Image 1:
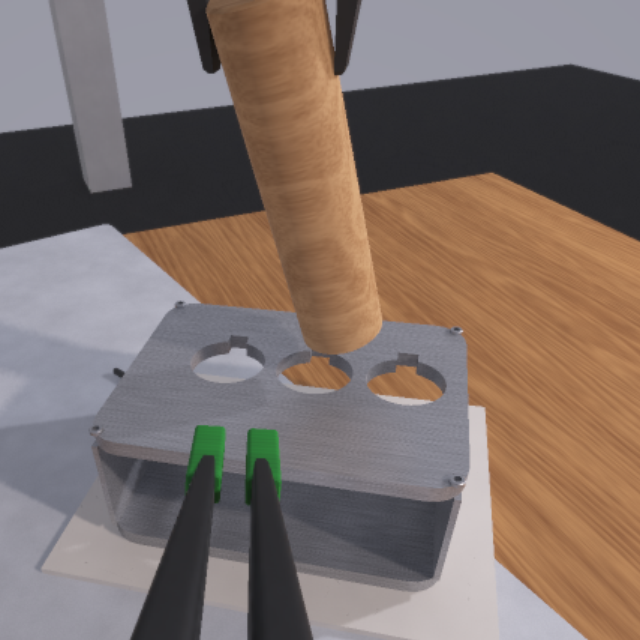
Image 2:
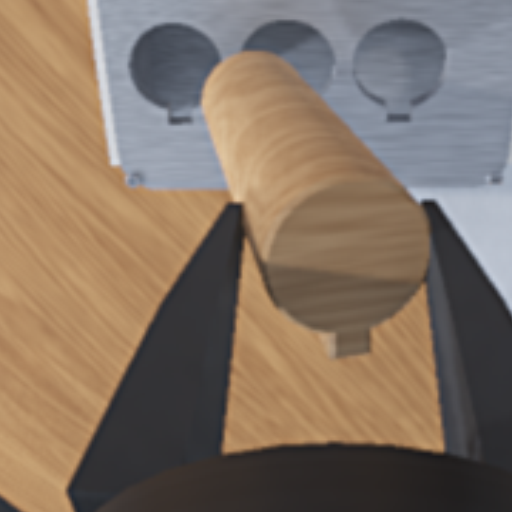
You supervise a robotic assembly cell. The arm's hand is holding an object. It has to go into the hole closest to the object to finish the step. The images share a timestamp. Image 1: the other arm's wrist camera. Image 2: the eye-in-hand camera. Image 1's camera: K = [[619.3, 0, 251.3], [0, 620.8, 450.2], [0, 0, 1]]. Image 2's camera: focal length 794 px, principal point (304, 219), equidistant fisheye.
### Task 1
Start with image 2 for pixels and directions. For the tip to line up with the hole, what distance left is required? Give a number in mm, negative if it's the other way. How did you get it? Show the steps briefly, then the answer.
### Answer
Tip at (252, 99), hole at (287, 65)
Gap along the axis ≈ 22.6 mm
Pushed straight in, it lands at (257, 77)
Its miss has a component of 27.4 px left
Scale that way ≈ 2.46 px/mm
Offset = 27.4 / 2.46 = 11.1 mm
So: -11.1
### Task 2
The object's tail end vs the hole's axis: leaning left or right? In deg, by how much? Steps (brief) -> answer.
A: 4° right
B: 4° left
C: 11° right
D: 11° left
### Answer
Tip at (252, 99)
50 mm back along its center line: (275, 136)
If it were straight, that would be at (240, 162)
The difference has a component of 30.4 px right
At about 3.06 px/mm, that's 30.4 / 3.06 = 9.9 mm
Its tail end leans asin(9.9 / 50) = 11° that way, so its tip points left
So: C
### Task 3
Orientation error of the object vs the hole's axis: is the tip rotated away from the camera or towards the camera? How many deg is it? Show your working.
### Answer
Tip at (252, 99)
50 mm back along its center line: (275, 136)
If it were straight, that would be at (240, 162)
The difference has a component of 27.3 px towards the camera
At about 2.7 px/mm, that's 27.3 / 2.7 = 10.1 mm
Its tail end leans asin(10.1 / 50) = 12° that way, so its tip points away from the camera
So: Away, 12°
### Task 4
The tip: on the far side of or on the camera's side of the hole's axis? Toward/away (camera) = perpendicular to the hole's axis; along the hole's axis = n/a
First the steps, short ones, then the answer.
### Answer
Image 2: tip at (252, 99), hole at (287, 65)
Image 1: tip at (342, 329), hole at (314, 371)
Let g be the gap along the axis, d the offset away from image 2's camera, and s the offset to the right in image 2
s ≈ -11.2 mm
In image 2 it looks 14.7 mm out along the axis: 0.37 g + 0.93 d + 0.04 s = 14.7
In image 1 it looks 20.7 mm out along the axis: 0.83 g + 0.53 d + 0.18 s = 20.7
Solving: g = 22.7 mm, d = 7.2 mm
So: Far side
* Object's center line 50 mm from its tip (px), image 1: (321, 239)
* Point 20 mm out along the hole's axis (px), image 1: (315, 337)
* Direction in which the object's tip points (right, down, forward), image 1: [0.29, 0.65, 0.71]
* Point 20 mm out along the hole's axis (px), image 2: (284, 84)
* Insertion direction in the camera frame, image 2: [0.02, -0.54, 0.84]
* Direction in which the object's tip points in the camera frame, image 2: [-0.21, -0.38, 0.90]
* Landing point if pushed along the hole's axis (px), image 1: (339, 368)
